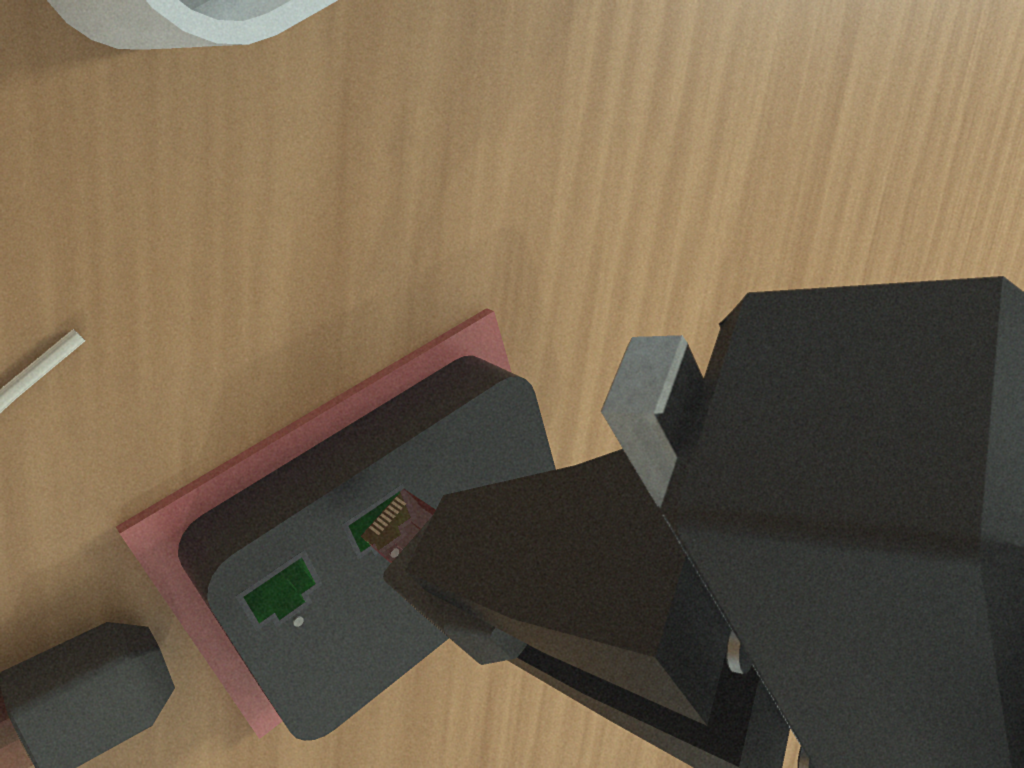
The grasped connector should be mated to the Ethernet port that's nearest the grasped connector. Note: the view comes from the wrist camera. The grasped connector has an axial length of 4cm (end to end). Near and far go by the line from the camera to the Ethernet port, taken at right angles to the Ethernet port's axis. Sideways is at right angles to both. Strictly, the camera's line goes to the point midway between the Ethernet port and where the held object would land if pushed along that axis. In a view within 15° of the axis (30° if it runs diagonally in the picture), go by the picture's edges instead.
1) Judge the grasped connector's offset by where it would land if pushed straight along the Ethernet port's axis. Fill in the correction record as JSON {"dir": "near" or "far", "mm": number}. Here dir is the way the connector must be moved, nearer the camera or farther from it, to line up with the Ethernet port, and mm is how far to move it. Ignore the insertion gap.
{"dir": "far", "mm": 5.9}
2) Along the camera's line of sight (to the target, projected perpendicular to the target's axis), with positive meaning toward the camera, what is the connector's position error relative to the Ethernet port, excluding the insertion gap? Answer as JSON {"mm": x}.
{"mm": 5.9}
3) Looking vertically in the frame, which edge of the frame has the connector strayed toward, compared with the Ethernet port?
The top edge
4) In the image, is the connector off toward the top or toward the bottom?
Top
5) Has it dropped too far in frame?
No
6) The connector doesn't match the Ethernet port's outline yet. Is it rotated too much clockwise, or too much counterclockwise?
It's rotated too much counterclockwise.
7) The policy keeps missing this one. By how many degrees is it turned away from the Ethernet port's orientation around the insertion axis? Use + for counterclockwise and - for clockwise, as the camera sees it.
17°
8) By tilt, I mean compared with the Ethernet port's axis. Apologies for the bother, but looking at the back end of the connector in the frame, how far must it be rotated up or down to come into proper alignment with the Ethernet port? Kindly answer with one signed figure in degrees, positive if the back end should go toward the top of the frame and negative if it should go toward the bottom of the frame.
-2°
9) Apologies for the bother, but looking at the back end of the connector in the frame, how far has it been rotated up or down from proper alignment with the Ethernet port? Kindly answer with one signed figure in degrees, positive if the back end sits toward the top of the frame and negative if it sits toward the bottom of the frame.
+2°
